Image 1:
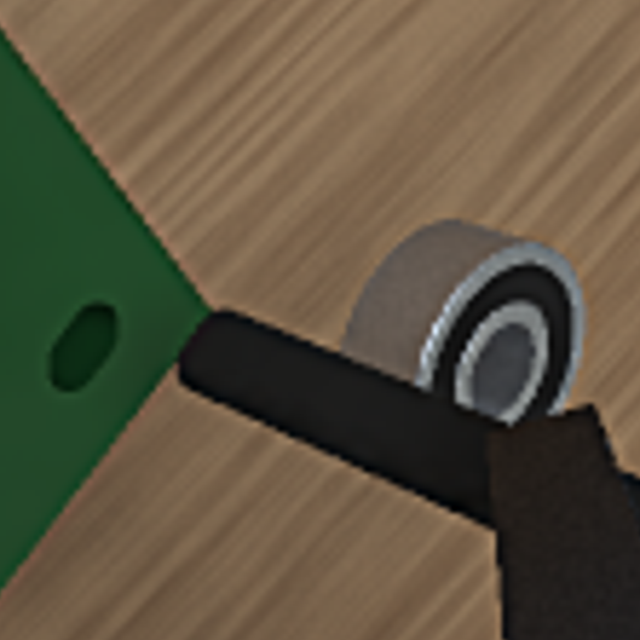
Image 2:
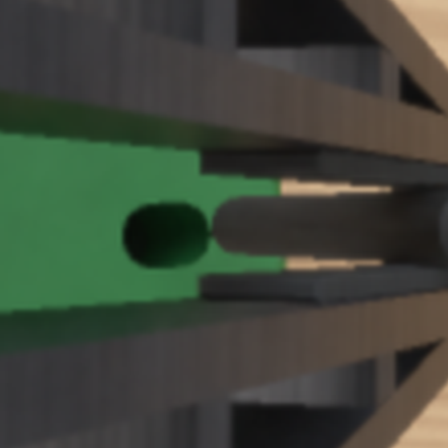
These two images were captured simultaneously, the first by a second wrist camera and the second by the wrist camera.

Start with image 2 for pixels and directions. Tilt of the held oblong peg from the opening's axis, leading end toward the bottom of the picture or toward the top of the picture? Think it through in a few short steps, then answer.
Leading end at [250, 225]
30 mm back along its center line: [392, 226]
If it were straight, that would be at [393, 211]
The difference has a component of 15.3 px toward the bottom of the picture
At about 13.91 px/mm, that's 15.3 / 13.91 = 1.1 mm
Its back end leans asin(1.1 / 30) = 2° that way, so its leading end points toward the top of the picture
Answer: up
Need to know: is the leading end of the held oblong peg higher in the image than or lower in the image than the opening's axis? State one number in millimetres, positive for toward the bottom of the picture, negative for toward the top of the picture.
-0.2
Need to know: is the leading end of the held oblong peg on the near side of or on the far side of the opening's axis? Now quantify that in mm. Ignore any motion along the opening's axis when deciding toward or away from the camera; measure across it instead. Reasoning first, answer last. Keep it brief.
Image 2: leading end at [250, 225], opening at [166, 235]
Image 1: leading end at [203, 346], opening at [83, 347]
Let g be the gap along the axis, d the offset away from image 2's camera, and s the offset downward in image 2
s ≈ -0.2 mm
In image 2 it looks 7.3 mm out along the axis: 0.29 g + 0.96 d = 7.3
In image 1 it looks 8.9 mm out along the axis: 0.72 g + 0.21 d + 0.67 s = 8.9
Solving: g = 11.3 mm, d = 4.2 mm
Answer: far side, 4.2 mm
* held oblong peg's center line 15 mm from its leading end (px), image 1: [344, 408]
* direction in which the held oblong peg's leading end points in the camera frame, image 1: [-0.58, -0.33, 0.74]
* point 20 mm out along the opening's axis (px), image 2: [239, 228]
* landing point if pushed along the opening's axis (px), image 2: [208, 229]
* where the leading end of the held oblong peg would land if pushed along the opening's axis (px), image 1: [110, 308]
